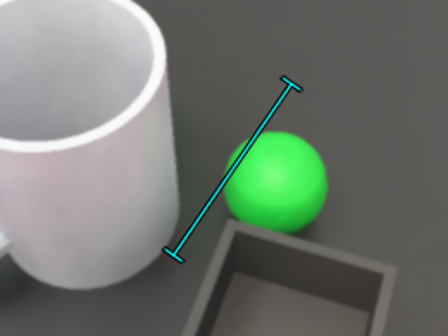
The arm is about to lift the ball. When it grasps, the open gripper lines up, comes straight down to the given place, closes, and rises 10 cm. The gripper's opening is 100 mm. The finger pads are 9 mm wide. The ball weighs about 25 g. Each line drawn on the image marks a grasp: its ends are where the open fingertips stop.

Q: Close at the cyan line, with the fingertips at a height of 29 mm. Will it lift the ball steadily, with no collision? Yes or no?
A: No
